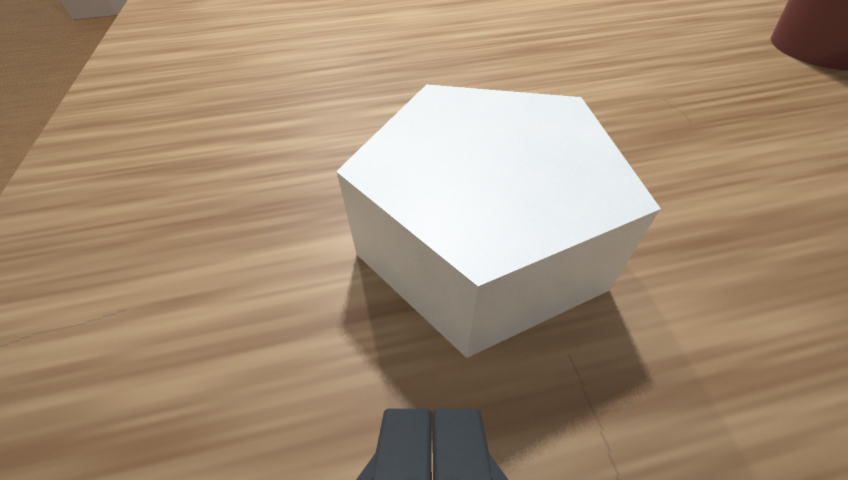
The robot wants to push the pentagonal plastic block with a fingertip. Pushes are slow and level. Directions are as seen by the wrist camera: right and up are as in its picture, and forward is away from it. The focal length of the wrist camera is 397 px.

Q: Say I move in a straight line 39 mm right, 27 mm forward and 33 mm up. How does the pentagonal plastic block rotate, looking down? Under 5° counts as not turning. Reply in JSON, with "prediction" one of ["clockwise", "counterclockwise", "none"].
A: {"prediction": "counterclockwise"}

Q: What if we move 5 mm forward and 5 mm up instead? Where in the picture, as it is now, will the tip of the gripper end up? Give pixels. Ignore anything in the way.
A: (431, 391)

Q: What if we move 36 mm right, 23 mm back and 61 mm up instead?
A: (688, 77)

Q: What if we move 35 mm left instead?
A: (261, 424)
